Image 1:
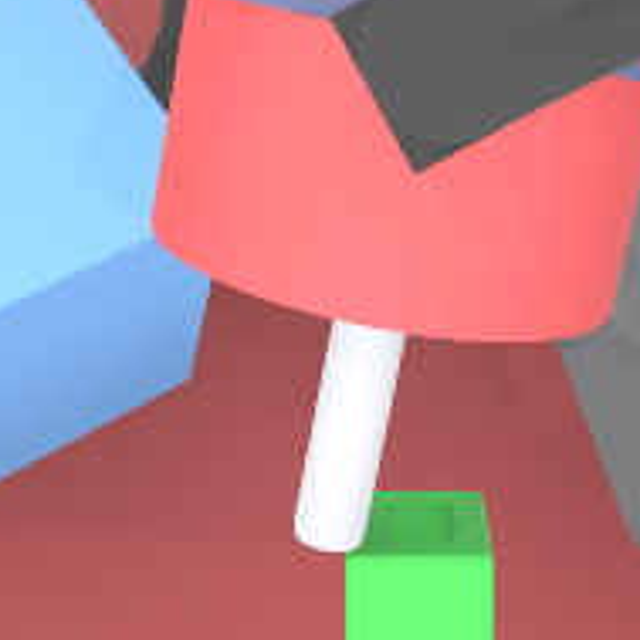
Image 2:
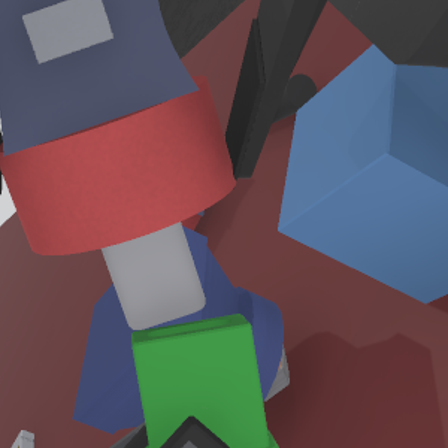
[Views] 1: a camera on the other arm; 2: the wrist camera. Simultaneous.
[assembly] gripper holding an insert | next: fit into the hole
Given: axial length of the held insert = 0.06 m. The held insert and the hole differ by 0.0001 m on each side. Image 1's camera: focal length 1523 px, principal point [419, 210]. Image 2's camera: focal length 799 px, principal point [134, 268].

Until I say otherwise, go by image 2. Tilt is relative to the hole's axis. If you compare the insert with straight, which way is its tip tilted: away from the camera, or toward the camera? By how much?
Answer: Away from the camera, 12 degrees
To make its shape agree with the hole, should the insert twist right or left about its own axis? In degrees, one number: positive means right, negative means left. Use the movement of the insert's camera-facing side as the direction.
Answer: 0
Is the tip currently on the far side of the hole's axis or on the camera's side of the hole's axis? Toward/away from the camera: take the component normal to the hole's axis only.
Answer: far side
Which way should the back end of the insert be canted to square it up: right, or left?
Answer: It should be canted right.
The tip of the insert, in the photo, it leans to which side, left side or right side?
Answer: right
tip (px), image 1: [332, 511]
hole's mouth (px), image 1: [419, 520]
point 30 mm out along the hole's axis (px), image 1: [419, 134]
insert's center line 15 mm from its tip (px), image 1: [369, 325]
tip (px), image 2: [168, 315]
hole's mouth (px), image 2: [188, 327]
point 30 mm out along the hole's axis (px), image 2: [160, 153]
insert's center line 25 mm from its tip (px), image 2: [124, 186]
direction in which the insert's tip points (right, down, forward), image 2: [0.31, 0.90, 0.31]
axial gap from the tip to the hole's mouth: 1.5 mm
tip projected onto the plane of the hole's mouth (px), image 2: [169, 323]
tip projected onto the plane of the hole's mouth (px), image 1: [332, 530]
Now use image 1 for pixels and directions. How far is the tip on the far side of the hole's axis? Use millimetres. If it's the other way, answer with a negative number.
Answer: -2.8
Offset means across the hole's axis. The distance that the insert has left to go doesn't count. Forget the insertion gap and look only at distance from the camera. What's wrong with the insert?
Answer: Too close to the camera.
